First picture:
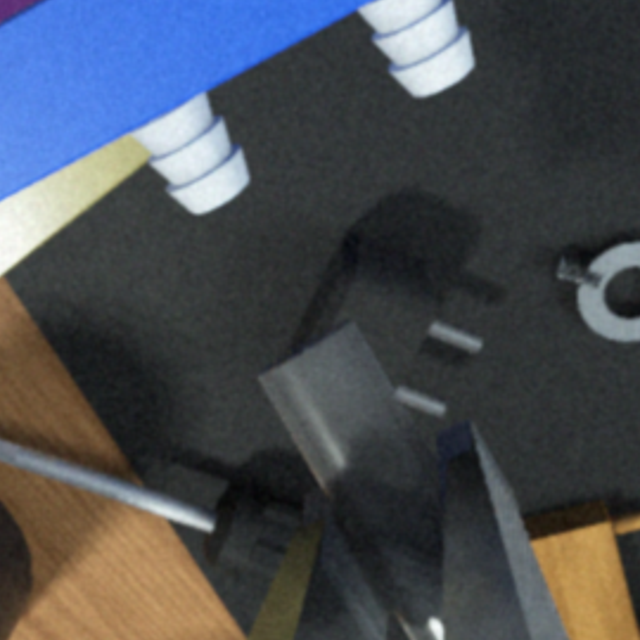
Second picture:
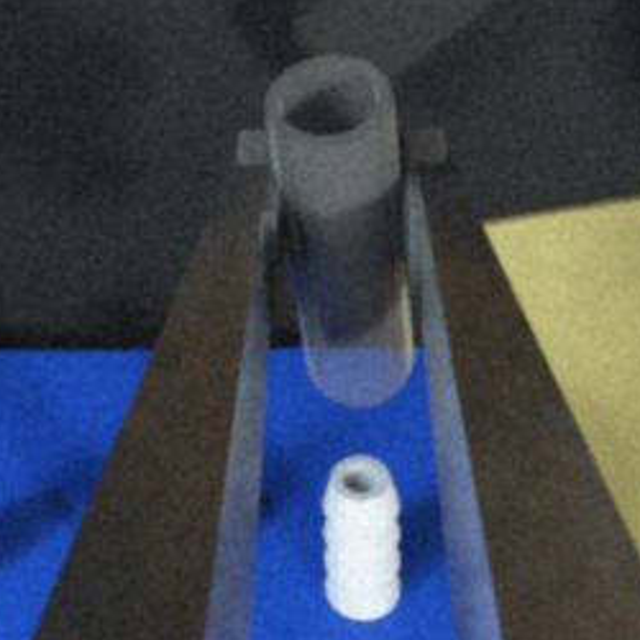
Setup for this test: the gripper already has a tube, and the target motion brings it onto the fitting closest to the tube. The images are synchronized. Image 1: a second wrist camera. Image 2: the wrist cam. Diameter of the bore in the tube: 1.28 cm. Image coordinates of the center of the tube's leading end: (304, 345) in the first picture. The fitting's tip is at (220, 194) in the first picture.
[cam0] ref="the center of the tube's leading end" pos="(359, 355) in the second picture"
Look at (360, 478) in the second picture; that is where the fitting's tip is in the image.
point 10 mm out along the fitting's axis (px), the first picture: (255, 248)
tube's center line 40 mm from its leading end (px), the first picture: (440, 577)
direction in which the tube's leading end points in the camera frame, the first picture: [-0.51, -0.86, 0.04]
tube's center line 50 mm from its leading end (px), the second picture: (331, 118)
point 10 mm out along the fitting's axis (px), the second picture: (359, 423)
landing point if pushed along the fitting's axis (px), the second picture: (362, 502)
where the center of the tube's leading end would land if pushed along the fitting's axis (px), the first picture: (215, 207)

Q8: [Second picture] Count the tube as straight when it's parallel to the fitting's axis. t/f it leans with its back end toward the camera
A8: true

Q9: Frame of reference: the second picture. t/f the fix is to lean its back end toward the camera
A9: false

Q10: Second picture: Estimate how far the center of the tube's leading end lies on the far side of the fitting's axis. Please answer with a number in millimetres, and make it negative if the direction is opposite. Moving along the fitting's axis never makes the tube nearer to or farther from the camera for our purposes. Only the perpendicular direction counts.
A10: -5.1

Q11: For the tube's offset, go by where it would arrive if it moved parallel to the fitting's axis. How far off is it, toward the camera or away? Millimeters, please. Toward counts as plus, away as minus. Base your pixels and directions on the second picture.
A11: +5.1 mm

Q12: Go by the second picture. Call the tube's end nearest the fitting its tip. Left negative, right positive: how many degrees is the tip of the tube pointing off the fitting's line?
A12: 4°
